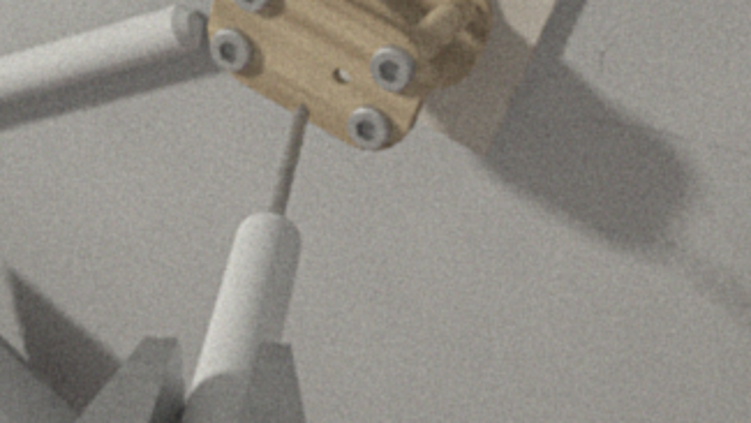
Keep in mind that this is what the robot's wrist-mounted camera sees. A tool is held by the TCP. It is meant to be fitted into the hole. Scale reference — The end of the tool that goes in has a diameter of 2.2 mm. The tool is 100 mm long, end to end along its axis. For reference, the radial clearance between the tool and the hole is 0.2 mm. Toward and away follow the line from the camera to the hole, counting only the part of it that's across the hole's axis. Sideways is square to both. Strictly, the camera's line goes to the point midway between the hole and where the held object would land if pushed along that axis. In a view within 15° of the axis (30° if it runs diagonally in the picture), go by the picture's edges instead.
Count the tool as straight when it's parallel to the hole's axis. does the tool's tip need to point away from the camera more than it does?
no
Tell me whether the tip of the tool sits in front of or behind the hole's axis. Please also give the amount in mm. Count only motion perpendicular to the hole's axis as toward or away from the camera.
Behind, 1 mm
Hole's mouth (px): [341, 77]
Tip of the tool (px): [304, 103]
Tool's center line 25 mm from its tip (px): [283, 186]
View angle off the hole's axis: 33°
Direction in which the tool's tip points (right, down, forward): [0.05, -0.58, 0.81]
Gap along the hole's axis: 10 mm
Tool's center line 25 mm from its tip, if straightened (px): [218, 175]
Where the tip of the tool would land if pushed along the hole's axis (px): [334, 78]
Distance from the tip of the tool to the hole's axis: 1 mm
